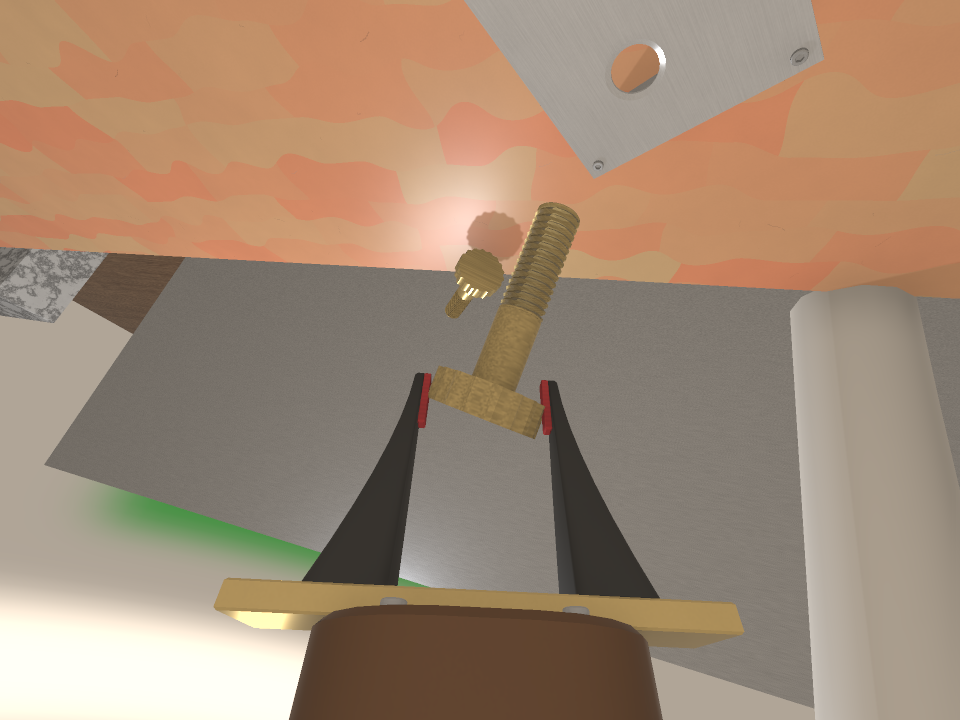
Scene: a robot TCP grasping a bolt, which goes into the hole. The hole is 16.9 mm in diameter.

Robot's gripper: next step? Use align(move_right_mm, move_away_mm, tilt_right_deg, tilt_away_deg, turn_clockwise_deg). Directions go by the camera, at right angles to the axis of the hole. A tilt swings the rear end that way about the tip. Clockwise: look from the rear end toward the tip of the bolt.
align(16.2, -14.6, 9, -16, 0)
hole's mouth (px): [634, 71]
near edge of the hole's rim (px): [641, 45]
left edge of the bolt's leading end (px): [539, 209]
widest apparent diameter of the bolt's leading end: 41 px
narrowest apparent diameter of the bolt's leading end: 21 px
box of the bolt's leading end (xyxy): [539, 202, 579, 226]
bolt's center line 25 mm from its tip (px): [533, 279]
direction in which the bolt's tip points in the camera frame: [0.36, -0.93, 0.10]
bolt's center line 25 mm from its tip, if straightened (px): [545, 271]
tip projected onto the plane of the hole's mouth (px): [583, 107]
